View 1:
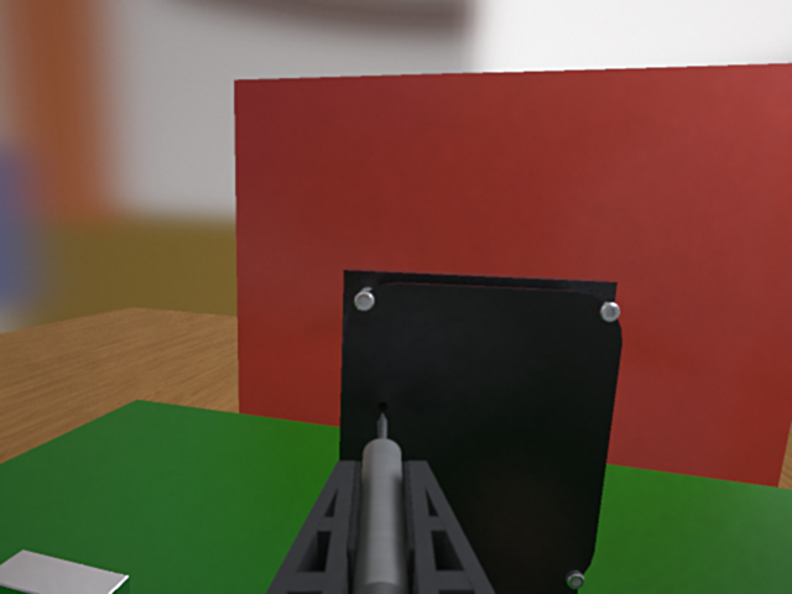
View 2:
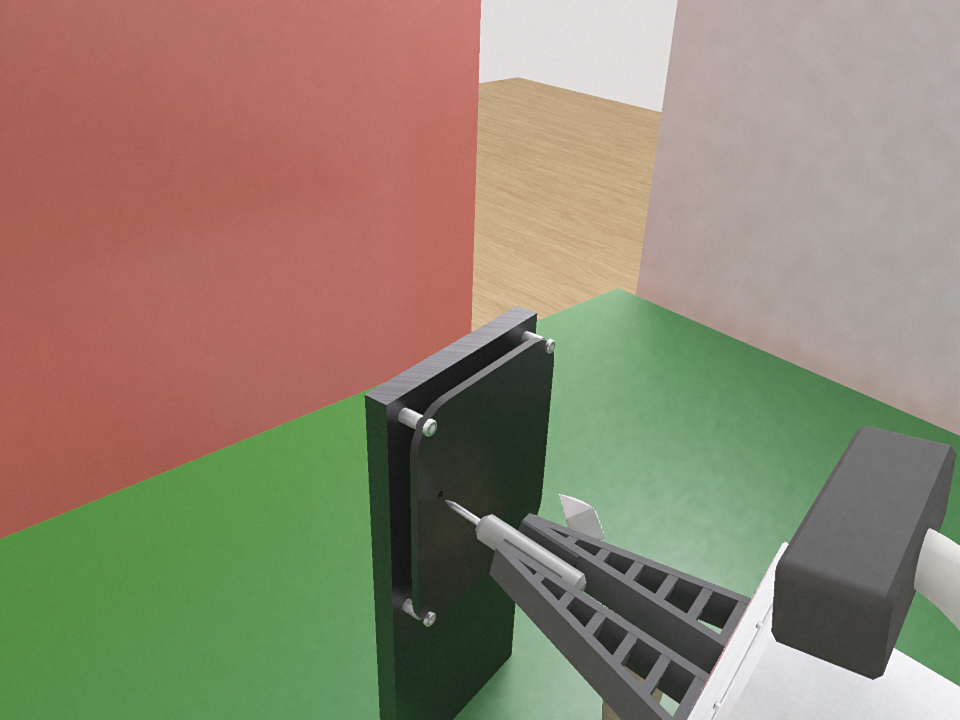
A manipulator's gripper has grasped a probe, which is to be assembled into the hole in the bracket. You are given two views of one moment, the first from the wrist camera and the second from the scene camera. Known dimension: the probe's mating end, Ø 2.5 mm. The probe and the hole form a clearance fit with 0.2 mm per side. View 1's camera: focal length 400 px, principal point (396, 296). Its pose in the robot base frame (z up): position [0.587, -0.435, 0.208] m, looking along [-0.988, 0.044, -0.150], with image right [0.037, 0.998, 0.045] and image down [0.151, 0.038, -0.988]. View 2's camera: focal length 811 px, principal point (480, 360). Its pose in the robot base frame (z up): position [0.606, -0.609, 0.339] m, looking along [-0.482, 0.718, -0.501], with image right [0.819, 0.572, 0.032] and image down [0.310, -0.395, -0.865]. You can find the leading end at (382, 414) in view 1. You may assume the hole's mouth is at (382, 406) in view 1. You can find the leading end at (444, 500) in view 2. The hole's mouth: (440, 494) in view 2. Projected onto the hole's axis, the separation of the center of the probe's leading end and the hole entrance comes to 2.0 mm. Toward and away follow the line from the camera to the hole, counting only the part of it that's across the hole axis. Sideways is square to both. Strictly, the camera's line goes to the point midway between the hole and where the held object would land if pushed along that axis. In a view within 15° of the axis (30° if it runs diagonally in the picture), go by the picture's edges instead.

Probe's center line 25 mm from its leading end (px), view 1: (381, 476)
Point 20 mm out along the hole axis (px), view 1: (379, 439)
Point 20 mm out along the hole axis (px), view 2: (486, 519)
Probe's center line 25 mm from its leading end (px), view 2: (503, 538)
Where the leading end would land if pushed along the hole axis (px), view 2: (440, 497)
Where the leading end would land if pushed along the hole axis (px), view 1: (382, 411)
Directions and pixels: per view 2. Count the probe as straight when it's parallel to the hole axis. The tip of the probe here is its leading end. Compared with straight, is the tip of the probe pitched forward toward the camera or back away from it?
The tip is pitched forward toward the camera.
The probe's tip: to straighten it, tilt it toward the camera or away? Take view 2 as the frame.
Away, by 8.6°.
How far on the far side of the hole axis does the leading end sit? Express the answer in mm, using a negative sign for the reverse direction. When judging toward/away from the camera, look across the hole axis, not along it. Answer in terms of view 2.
1.1
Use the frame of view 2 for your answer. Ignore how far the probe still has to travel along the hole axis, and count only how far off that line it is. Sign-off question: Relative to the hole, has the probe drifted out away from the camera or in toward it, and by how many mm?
Out away from the camera, 1.1 mm
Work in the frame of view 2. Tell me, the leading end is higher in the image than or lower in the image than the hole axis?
Lower
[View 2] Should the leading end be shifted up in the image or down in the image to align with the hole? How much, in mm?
Up, 1.0 mm
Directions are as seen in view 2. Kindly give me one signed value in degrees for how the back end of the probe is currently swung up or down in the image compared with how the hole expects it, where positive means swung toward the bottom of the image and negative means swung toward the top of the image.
+4.9°
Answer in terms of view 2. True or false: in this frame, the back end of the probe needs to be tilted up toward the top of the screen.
True
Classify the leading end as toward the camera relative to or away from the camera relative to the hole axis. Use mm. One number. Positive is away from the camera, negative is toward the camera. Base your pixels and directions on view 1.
1.5
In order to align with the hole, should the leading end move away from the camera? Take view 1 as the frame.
No
